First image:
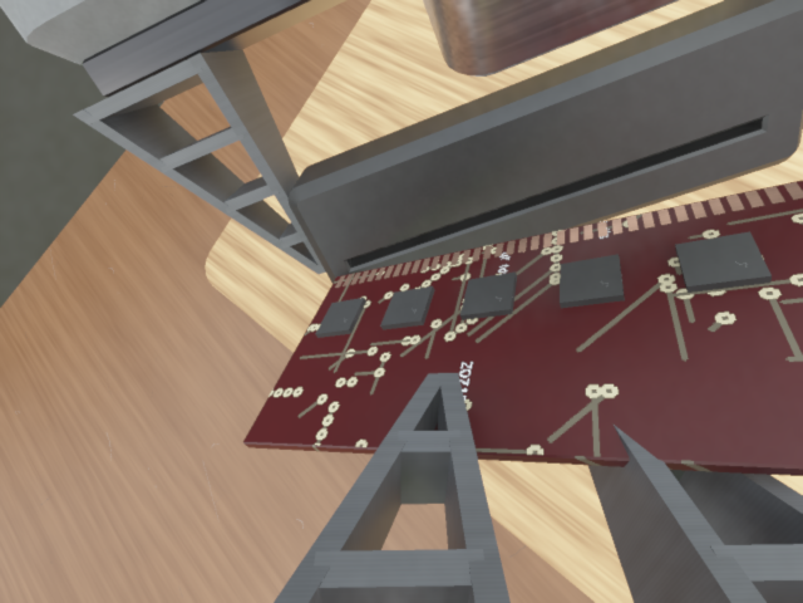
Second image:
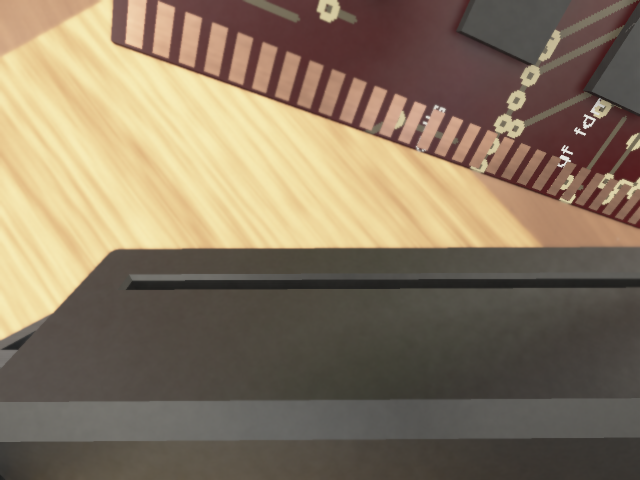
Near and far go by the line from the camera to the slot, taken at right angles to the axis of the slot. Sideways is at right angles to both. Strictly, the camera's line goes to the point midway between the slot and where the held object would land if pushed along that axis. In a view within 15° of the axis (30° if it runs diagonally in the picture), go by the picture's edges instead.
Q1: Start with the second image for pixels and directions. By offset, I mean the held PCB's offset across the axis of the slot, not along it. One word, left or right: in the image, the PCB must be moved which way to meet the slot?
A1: left
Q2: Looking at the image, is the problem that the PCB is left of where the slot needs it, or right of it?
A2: It's right of it.
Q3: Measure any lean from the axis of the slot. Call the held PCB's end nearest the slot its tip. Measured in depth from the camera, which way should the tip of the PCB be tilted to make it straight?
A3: Away from the camera
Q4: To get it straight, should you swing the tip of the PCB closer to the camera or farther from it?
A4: farther
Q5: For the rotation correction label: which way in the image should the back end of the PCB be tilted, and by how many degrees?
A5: Left, 14°
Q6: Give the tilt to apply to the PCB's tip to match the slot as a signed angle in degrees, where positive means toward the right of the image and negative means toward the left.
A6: +14°
